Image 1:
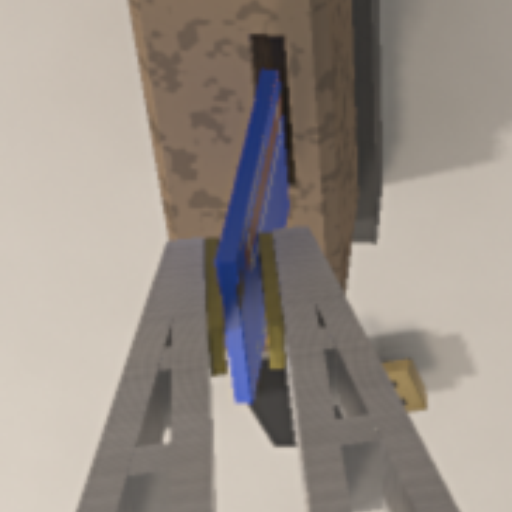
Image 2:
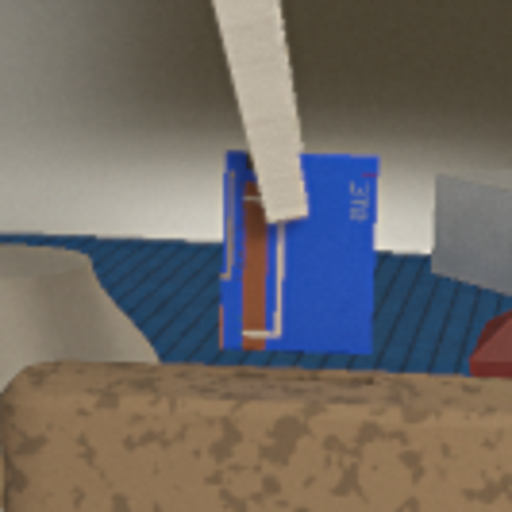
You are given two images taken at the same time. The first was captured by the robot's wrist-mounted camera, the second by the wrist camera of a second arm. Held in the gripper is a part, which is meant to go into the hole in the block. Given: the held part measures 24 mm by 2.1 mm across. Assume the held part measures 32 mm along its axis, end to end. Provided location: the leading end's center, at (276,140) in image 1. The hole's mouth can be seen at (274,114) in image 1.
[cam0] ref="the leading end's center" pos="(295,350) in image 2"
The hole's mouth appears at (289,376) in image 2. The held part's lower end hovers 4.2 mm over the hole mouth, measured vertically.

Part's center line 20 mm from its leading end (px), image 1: (252,255)
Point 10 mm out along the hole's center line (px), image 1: (262,166)
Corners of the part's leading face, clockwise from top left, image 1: (261,68), (278,69), (289,205), (274,205)
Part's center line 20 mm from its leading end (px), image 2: (299,228)
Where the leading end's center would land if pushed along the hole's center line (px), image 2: (295,375)
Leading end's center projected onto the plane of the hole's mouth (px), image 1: (280,119)

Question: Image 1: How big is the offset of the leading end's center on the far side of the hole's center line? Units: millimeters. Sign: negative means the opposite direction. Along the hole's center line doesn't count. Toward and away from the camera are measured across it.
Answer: 0.6

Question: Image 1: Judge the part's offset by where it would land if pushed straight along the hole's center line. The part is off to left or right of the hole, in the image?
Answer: Right

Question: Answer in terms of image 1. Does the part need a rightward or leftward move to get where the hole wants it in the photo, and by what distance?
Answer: Leftward, 1.0 mm
